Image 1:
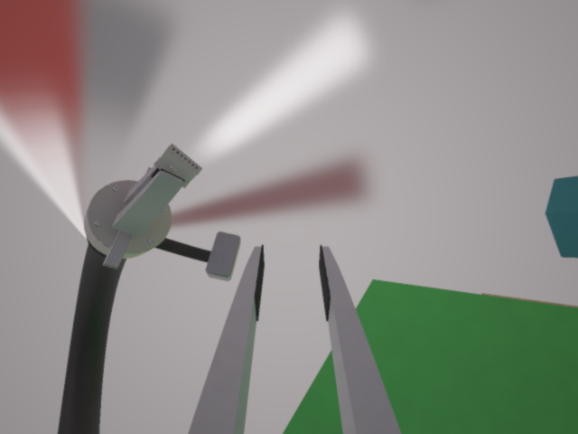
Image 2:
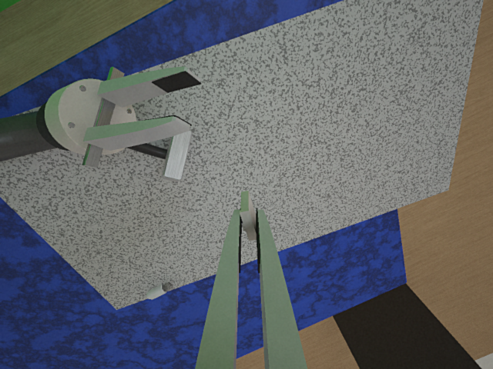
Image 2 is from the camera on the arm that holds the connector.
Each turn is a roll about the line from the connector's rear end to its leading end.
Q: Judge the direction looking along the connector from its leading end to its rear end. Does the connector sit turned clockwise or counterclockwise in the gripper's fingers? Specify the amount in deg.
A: 14 degrees clockwise
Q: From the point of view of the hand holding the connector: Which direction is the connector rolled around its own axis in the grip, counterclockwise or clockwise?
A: counterclockwise
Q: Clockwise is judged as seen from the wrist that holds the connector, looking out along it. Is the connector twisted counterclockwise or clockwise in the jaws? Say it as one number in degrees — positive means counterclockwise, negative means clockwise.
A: +14
